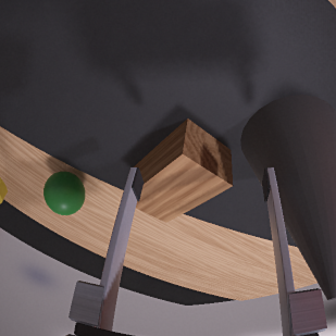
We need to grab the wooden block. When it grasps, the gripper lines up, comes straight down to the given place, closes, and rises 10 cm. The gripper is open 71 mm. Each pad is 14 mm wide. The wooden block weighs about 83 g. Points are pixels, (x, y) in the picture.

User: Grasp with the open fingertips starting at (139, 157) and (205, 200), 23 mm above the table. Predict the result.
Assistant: It's held firmly, and lifts cleanly.
